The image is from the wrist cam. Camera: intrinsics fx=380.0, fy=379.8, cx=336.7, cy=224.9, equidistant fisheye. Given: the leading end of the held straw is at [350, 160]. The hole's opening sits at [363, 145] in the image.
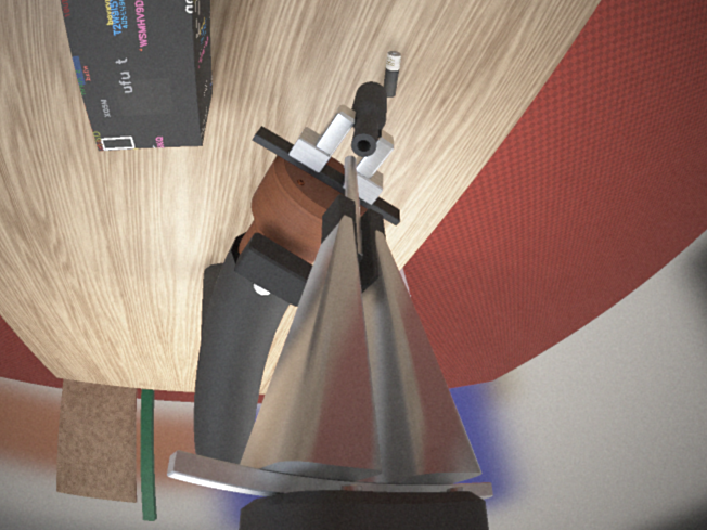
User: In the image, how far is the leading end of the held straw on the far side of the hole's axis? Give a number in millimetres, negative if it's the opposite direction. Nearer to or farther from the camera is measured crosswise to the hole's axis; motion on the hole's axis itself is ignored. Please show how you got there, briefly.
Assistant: Tip at [350, 160], hole at [363, 145]
Gap along the axis ≈ 0.7 mm
Pushed straight in, it lands at [350, 159]
Its miss has a component of 16.3 px away from the camera
Scale that way ≈ 1.55 px/mm
Offset = 16.3 / 1.55 = 10.5 mm
Answer: 10.5
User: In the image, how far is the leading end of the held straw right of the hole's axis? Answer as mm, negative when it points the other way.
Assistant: -6.1
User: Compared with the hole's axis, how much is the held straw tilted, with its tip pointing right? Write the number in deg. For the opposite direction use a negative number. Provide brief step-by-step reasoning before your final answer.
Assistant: Tip at [350, 160]
30 mm back along its center line: [351, 191]
If it were straight, that would be at [344, 187]
The difference has a component of 7.9 px right
At about 1.94 px/mm, that's 7.9 / 1.94 = 4.1 mm
Its back end leans asin(4.1 / 30) = 8° that way, so its tip points left
Answer: -8
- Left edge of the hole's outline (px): [357, 144]
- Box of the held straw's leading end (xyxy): [344, 155, 356, 165]
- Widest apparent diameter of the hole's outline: 14 px
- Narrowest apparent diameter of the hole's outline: 12 px
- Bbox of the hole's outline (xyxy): [357, 139, 370, 151]
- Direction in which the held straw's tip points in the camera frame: [0.00, -0.66, 0.75]
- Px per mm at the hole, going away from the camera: 1.6
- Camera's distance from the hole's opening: 21.7 cm
